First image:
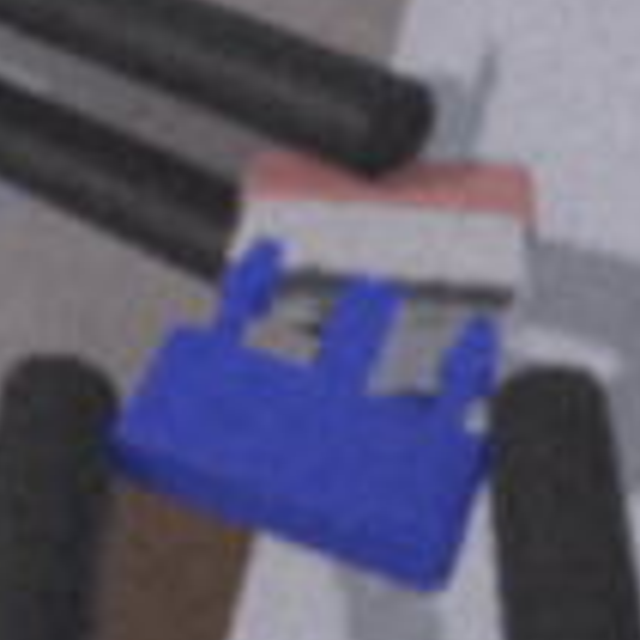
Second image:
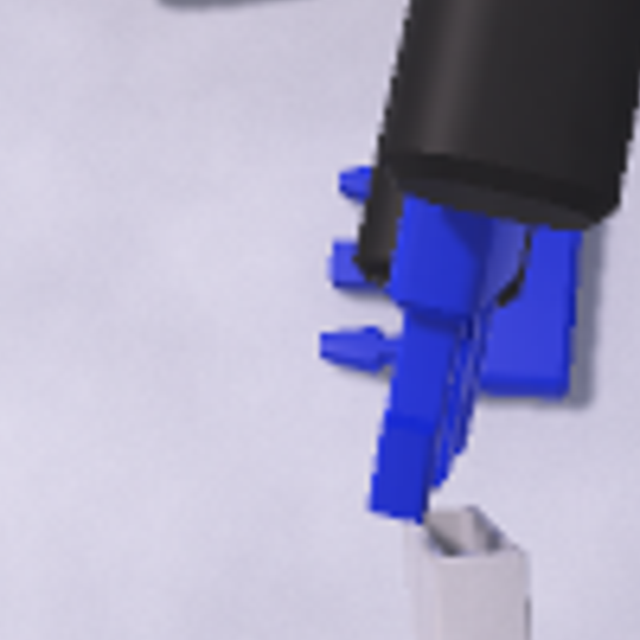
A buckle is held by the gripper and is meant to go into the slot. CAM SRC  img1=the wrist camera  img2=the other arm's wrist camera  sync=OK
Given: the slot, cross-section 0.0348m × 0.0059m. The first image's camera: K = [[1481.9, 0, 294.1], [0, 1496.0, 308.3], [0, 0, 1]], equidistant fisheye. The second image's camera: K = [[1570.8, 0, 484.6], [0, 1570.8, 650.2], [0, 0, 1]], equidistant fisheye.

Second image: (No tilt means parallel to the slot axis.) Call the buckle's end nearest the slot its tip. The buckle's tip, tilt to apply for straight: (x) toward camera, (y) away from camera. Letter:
x

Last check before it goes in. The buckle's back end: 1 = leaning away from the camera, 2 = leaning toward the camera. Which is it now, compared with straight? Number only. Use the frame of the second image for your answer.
2

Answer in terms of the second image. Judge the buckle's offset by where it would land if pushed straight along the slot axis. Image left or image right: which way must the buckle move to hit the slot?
Image right

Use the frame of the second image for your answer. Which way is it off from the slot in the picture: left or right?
Left

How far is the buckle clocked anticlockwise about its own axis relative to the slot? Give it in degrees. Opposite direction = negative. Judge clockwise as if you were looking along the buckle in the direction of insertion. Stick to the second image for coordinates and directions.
-13

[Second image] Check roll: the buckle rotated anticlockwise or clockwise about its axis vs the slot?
Clockwise

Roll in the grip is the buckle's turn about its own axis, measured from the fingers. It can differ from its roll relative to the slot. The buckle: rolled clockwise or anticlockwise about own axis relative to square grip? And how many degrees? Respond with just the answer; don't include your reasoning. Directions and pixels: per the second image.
Clockwise, 11°

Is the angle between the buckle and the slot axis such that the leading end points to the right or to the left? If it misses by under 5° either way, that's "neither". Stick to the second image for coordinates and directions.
Left

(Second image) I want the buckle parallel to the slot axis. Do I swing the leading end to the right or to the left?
Right
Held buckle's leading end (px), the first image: (373, 292)
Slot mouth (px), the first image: (375, 298)
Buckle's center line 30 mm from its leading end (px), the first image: (298, 465)
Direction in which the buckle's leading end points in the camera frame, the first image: [0.30, -0.61, 0.73]
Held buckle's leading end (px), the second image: (420, 478)
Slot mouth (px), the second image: (457, 529)
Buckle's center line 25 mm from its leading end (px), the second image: (470, 230)
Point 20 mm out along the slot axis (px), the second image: (443, 328)
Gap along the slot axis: 5 mm
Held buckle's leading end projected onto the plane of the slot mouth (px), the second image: (424, 532)
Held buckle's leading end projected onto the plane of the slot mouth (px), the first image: (376, 274)
